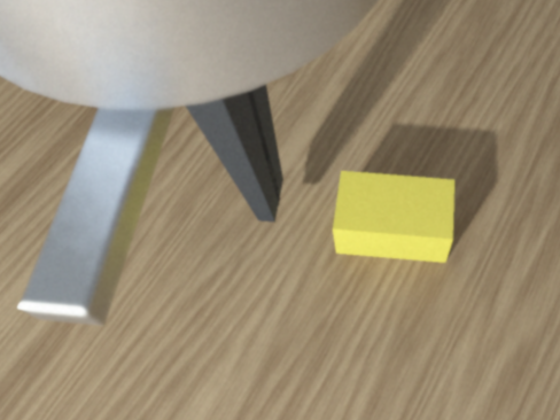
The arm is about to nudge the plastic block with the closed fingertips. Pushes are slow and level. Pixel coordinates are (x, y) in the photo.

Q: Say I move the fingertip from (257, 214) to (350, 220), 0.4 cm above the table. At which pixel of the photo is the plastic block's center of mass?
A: (394, 217)

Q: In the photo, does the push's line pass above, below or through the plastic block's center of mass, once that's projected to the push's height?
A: Through it

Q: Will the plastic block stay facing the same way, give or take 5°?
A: Yes.
